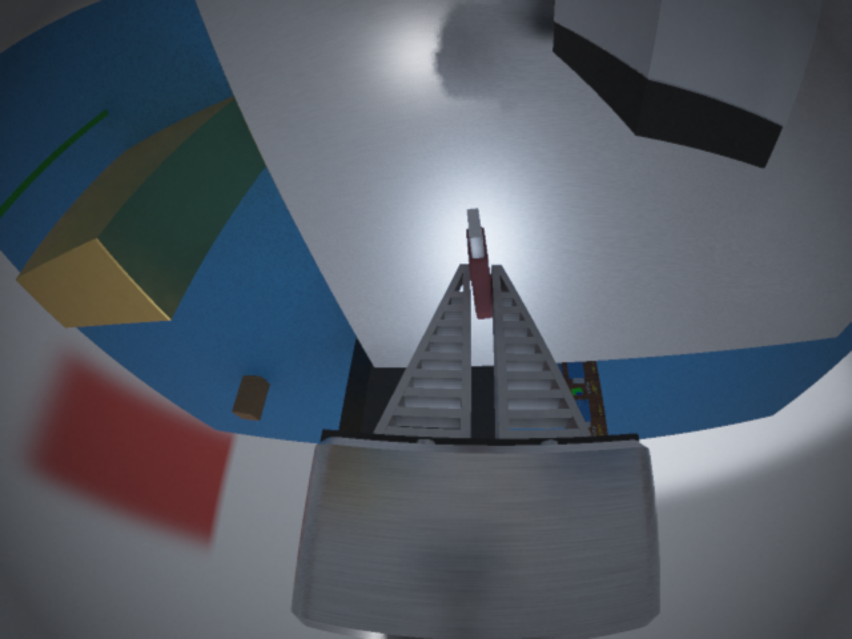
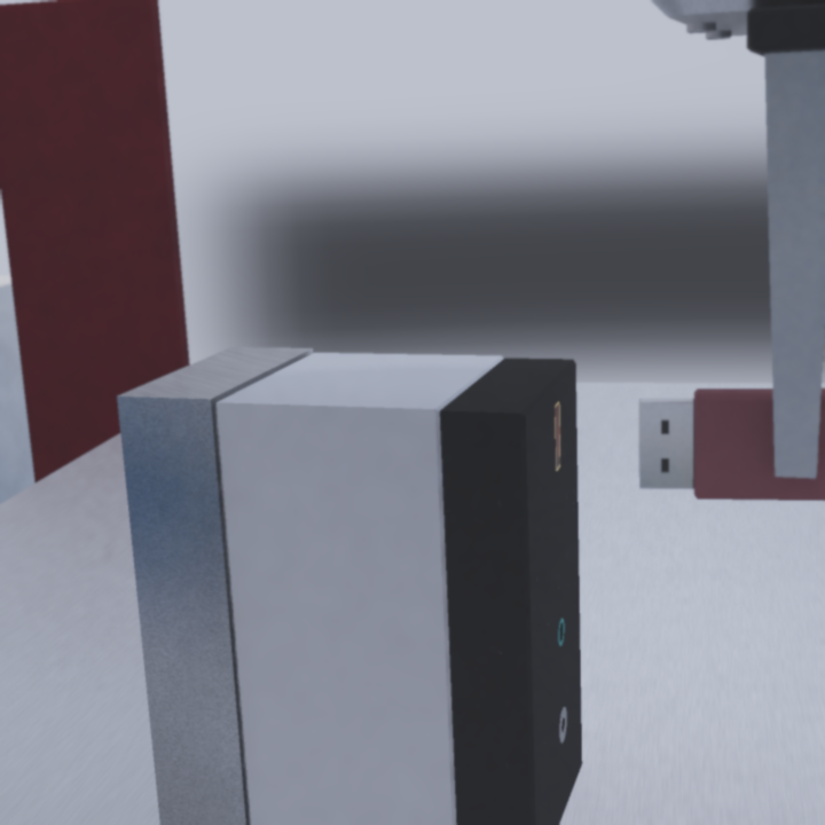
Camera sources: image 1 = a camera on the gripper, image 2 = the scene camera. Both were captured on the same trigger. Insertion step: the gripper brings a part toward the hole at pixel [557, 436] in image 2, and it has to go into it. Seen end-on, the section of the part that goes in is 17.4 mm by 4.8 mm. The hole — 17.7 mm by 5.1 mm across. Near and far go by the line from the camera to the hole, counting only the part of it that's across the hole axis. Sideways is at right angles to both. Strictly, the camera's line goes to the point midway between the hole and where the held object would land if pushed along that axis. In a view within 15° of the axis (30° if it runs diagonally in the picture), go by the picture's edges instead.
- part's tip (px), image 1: (474, 221)
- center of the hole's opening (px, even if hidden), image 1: (697, 136)
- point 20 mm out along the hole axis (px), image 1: (683, 174)
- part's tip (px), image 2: (639, 443)
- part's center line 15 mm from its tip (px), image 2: (717, 443)
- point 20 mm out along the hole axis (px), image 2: (629, 439)
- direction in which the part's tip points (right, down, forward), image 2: [-0.98, 0.00, 0.19]
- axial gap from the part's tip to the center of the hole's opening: 36 mm
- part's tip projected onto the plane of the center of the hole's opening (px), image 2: (461, 436)
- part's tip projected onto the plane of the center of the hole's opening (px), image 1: (476, 131)
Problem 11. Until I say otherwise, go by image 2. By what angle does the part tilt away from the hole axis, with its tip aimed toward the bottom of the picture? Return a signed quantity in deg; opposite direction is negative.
2
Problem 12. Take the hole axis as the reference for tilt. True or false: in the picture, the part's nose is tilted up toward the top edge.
False
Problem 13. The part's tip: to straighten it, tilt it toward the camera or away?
Away, by 7°.
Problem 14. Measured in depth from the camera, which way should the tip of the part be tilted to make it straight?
Away from the camera
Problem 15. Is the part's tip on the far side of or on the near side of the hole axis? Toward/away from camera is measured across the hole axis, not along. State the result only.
near side
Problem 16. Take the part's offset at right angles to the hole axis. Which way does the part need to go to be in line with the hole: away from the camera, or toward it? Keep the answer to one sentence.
It needs to go away from the camera.
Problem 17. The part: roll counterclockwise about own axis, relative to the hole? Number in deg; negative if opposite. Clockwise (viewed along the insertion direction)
-3
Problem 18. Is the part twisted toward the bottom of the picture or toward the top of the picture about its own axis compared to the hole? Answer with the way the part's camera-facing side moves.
up
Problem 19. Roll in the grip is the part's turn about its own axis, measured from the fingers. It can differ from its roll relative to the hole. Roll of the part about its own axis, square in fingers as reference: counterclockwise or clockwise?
clockwise
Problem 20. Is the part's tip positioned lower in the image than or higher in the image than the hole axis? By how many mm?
1 mm lower
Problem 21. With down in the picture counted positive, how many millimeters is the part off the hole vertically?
1 mm
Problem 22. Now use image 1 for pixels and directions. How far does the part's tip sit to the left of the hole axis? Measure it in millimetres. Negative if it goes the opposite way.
76
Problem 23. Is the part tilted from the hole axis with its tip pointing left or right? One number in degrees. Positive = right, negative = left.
-6
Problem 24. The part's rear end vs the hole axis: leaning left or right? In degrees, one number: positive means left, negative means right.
-6
